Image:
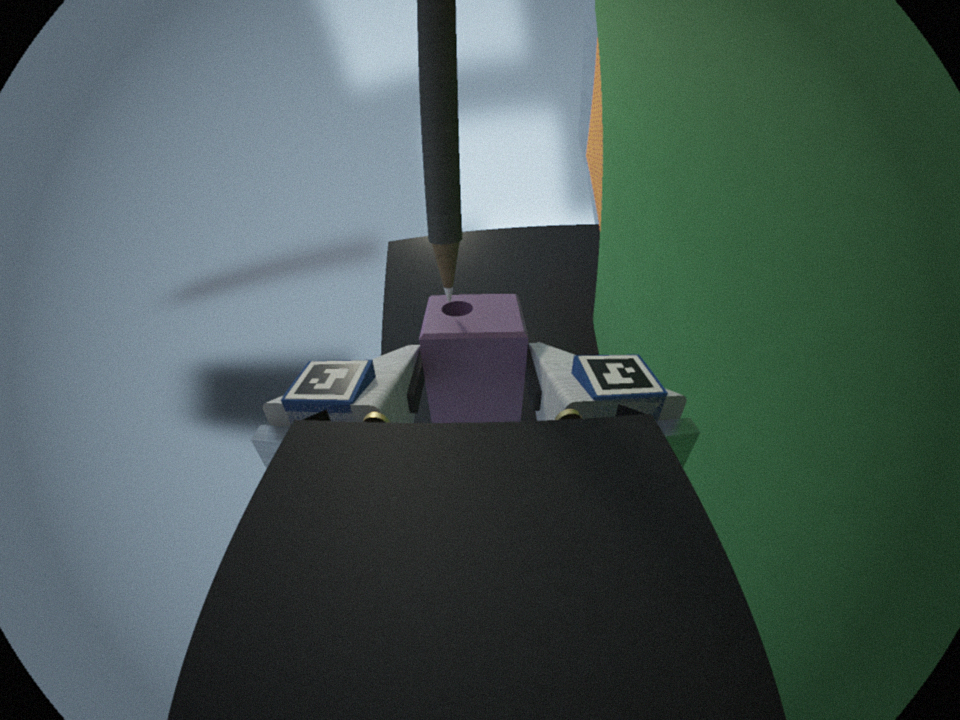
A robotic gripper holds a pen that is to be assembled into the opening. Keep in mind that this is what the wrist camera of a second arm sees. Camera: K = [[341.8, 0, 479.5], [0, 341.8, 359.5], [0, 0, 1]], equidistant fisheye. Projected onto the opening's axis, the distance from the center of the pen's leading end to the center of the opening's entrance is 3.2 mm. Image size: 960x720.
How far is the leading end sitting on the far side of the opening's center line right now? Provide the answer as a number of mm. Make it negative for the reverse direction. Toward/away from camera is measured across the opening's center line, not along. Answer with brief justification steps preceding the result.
Leading end at (449, 301), opening at (457, 308)
Gap along the axis ≈ 3.2 mm
Pushed straight in, it lands at (450, 310)
Its miss has a component of 1.2 px to the near side
Scale that way ≈ 1.56 px/mm
Offset = 1.2 / 1.56 = 0.8 mm
Answer: -0.8

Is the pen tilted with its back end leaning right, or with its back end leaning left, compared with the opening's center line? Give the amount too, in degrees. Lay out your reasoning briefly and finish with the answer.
Leading end at (449, 301)
50 mm back along its center line: (440, 132)
If it were straight, that would be at (440, 132)
The difference has a component of 0.0 px right
At about 3.96 px/mm, that's 0.0 / 3.96 = 0.0 mm
Its back end leans asin(0.0 / 50) = 0° that way
Answer: 0°
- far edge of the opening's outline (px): (456, 301)
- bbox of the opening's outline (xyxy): [441, 300, 473, 316]
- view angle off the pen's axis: 62°
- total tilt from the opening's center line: 0°
